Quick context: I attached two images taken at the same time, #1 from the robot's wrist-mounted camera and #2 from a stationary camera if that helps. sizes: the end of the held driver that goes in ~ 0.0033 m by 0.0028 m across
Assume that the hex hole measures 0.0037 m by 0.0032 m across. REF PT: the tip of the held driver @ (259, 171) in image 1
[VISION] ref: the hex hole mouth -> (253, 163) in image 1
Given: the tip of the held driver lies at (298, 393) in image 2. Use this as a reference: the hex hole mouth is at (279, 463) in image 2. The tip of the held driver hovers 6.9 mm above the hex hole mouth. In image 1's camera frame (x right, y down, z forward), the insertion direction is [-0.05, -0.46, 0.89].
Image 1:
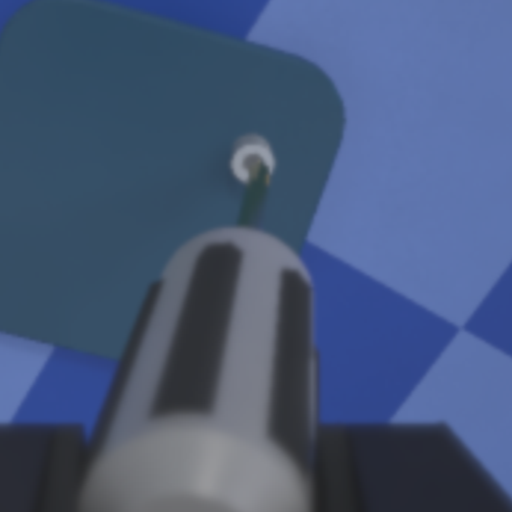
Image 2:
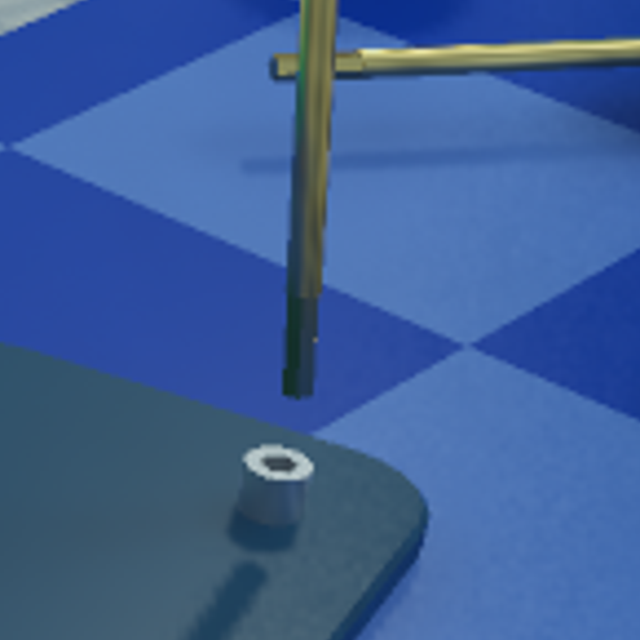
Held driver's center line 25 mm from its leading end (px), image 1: (250, 222)
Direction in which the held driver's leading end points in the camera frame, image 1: [0.09, -0.38, 0.92]
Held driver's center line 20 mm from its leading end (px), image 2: (309, 187)
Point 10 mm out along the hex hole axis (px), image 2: (299, 368)
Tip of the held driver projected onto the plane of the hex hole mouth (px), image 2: (284, 458)
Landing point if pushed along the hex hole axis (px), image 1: (255, 156)
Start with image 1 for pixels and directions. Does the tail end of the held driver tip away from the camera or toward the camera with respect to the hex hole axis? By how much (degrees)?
7° toward
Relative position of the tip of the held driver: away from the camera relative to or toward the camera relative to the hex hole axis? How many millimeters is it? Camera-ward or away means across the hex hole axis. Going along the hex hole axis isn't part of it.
1.0 mm toward
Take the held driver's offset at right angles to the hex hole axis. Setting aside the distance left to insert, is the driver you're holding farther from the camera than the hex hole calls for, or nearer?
Nearer
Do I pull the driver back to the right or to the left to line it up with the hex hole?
left
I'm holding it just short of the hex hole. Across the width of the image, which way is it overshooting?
To the right.
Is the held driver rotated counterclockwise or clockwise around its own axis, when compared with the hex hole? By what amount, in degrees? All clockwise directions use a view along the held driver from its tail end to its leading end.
Unclear from this view: probably between 6° clockwise and 29° counterclockwise. I'd look again from closer, or from another side.
